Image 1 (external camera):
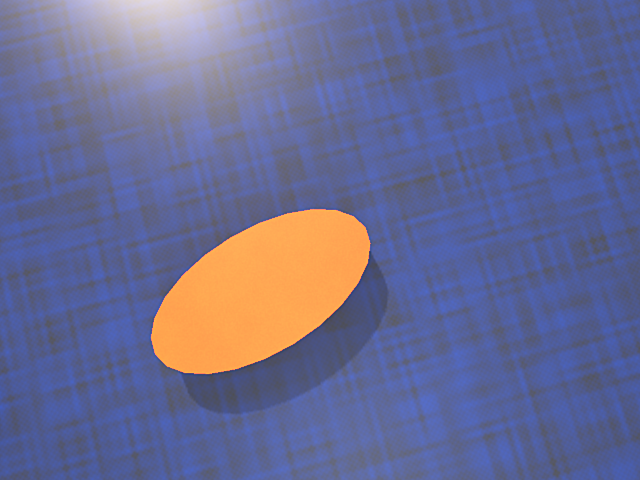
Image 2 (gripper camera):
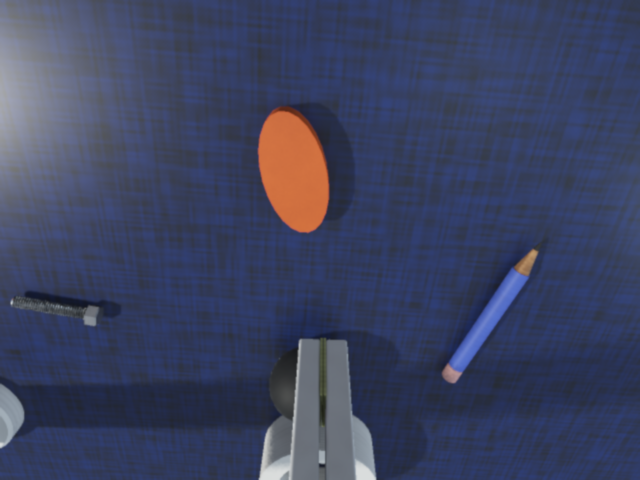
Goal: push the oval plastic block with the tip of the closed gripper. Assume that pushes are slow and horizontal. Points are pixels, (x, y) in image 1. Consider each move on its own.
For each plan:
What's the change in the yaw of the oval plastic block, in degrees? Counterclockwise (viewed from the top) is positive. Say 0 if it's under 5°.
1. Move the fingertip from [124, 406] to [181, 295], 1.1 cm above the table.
-18
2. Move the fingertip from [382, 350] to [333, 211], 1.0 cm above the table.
31
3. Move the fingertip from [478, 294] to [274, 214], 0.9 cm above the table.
41
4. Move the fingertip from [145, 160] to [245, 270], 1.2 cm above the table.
0
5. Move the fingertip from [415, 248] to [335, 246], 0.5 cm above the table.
10
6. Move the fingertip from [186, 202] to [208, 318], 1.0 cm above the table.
33
